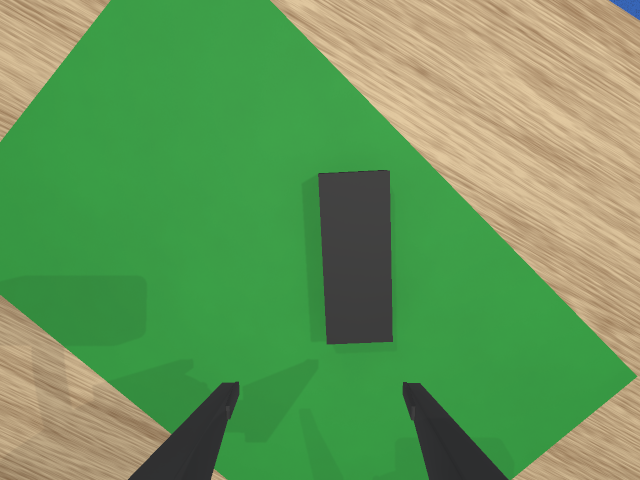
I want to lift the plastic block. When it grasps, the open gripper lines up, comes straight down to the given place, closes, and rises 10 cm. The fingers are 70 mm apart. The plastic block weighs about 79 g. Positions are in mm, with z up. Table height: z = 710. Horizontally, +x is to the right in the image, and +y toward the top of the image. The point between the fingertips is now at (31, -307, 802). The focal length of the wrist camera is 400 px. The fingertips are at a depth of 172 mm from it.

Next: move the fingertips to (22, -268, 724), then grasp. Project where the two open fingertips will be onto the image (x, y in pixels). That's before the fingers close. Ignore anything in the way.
(249, 257) and (365, 257)

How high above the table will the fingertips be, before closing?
14 mm

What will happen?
A finger hits the plastic block on the way in.

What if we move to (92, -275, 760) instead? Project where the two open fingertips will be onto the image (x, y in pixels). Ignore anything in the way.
(371, 287) and (507, 287)

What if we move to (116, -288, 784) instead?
(428, 331) and (580, 331)

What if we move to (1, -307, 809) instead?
(163, 397) and (332, 397)

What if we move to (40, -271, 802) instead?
(257, 307) and (427, 307)

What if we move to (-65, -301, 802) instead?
(16, 373) and (178, 374)

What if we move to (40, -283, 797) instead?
(260, 330) and (423, 330)

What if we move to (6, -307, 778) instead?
(198, 361) and (341, 361)

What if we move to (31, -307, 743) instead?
(260, 331) and (383, 331)
